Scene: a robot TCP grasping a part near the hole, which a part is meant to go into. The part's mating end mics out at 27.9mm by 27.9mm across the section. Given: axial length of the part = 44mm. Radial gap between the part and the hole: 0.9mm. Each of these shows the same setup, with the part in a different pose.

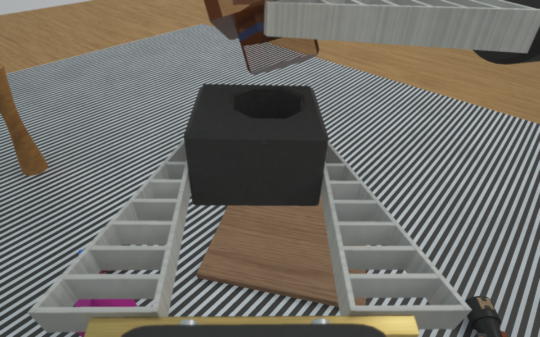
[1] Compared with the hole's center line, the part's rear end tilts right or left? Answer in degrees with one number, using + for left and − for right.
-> +18
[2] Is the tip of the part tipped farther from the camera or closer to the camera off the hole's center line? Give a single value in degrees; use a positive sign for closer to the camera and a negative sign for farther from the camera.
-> +24
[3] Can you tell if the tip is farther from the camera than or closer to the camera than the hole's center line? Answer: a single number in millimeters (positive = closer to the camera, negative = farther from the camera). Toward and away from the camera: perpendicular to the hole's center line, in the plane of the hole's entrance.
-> +2
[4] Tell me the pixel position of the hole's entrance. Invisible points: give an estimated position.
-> (268, 101)
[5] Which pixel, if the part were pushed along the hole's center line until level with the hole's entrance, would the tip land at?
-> (282, 103)
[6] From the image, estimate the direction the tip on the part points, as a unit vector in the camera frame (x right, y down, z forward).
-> [0.27, 0.95, 0.18]

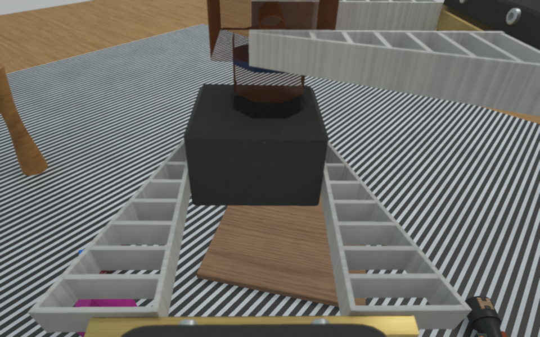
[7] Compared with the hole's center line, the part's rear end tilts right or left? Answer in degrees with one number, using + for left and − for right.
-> 0
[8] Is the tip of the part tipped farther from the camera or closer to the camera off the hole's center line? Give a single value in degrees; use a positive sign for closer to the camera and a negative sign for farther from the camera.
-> 0
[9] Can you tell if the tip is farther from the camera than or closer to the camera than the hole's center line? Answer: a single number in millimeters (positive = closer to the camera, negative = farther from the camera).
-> 0
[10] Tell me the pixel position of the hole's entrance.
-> (268, 101)
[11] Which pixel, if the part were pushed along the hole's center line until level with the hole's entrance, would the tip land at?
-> (268, 101)
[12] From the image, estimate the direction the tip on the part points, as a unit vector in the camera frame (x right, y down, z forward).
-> [-0.03, 0.81, 0.58]
